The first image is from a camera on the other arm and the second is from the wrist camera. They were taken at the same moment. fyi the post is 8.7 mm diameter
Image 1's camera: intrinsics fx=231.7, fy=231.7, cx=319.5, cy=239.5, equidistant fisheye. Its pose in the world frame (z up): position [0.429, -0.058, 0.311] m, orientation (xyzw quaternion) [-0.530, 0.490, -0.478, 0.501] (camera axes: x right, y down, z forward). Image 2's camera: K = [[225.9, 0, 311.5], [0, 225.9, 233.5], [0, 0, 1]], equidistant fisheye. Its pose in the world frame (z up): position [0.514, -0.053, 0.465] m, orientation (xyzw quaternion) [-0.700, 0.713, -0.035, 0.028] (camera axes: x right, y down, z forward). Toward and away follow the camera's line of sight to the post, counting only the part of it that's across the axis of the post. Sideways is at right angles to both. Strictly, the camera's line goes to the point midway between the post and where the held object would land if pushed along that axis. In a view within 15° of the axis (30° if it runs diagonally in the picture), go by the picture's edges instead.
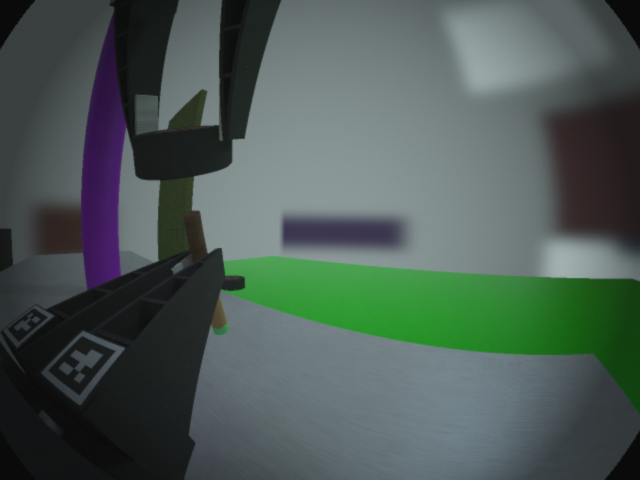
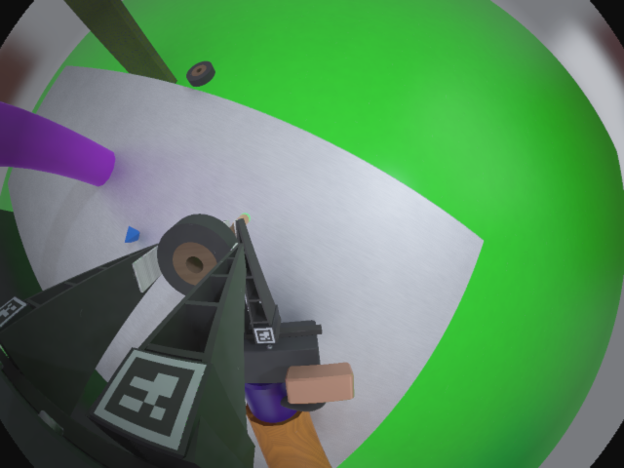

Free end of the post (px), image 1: (191, 213)
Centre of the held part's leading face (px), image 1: (183, 166)
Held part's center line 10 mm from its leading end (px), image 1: (182, 145)
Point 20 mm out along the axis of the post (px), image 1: (185, 170)
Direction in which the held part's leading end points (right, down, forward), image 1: [-0.11, 0.87, 0.49]
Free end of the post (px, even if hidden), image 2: (221, 244)
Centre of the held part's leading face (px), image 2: (203, 250)
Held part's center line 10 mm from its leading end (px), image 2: (198, 258)
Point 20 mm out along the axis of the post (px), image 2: (211, 256)
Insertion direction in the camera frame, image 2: [-0.06, -0.31, 0.95]
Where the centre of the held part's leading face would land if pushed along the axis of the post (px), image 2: (215, 239)
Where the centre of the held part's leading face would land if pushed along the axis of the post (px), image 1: (189, 210)
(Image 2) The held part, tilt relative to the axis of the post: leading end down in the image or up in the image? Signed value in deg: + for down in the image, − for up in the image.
-3
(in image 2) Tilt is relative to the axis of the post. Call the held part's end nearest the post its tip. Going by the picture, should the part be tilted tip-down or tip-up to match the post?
tip-down
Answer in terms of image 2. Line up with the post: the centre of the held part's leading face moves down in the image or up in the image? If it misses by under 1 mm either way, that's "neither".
Down
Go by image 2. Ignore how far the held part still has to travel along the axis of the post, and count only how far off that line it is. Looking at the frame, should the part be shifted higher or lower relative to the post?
Lower
